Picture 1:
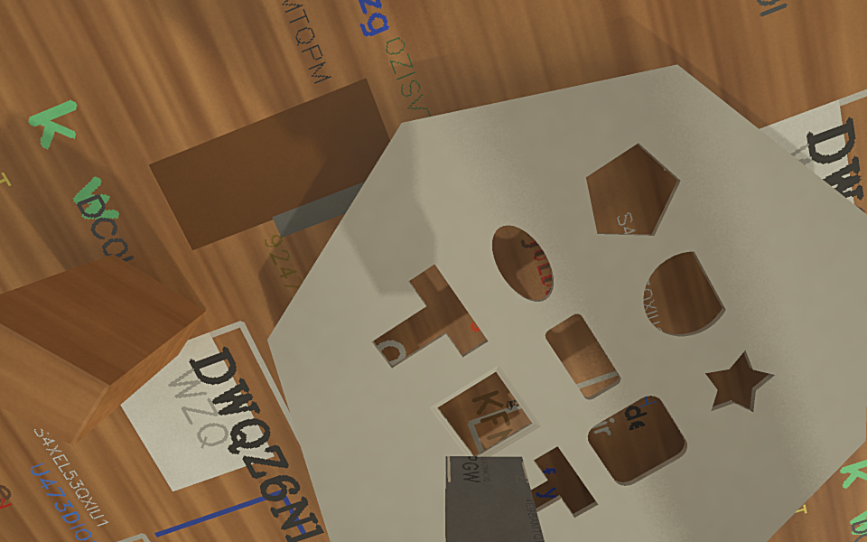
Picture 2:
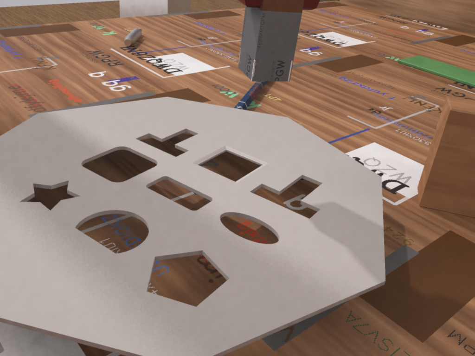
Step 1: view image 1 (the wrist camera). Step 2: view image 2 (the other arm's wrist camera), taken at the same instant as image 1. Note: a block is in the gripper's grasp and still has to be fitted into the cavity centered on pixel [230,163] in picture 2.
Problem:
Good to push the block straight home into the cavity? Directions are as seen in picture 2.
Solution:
Not yet. Swing the block's back end 2.2° left, pivoting on its leading end. Roll it 34.0° counterclockwise, as seen from its back end. Move the block 0.010 m left and 0.007 m to the far side. Then guide it straight in.

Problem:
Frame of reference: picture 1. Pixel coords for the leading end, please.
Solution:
[482, 489]

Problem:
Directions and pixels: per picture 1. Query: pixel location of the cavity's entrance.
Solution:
[485, 417]

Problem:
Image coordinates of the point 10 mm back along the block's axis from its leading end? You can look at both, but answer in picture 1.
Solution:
[487, 525]

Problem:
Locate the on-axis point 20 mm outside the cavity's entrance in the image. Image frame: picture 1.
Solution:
[495, 458]

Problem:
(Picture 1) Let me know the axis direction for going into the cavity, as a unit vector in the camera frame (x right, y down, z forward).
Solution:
[-0.02, -0.25, 0.97]

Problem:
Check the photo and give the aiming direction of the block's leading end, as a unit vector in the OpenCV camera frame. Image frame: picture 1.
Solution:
[0.01, -0.24, 0.97]

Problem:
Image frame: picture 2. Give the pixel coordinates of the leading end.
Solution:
[263, 74]

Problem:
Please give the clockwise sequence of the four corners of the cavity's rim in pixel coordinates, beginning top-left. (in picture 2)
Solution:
[197, 163], [226, 148], [263, 163], [235, 180]

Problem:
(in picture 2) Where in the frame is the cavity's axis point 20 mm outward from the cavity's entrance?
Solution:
[234, 121]

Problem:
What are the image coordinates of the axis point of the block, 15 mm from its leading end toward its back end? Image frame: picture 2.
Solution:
[269, 35]

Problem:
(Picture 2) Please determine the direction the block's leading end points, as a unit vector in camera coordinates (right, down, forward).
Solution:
[-0.12, 0.86, 0.50]

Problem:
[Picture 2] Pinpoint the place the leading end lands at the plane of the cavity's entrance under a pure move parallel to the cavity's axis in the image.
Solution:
[252, 172]

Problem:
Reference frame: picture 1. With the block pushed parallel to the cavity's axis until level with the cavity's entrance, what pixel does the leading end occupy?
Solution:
[464, 386]
